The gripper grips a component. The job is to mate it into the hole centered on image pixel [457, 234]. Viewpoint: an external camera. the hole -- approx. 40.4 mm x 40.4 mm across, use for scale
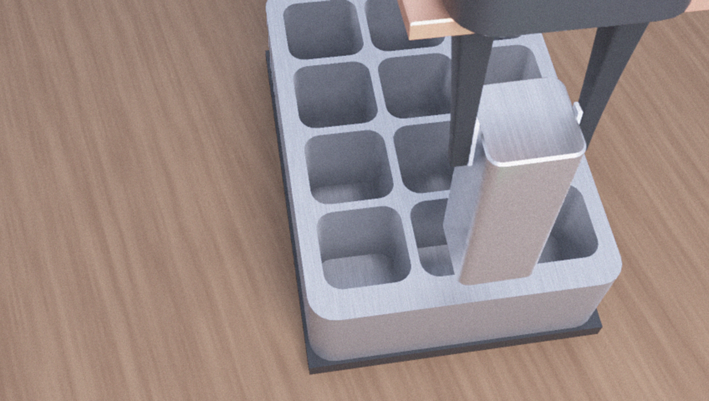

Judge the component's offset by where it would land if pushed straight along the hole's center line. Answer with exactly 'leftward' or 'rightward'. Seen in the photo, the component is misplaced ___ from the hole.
rightward
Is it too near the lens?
Yes
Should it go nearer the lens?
No
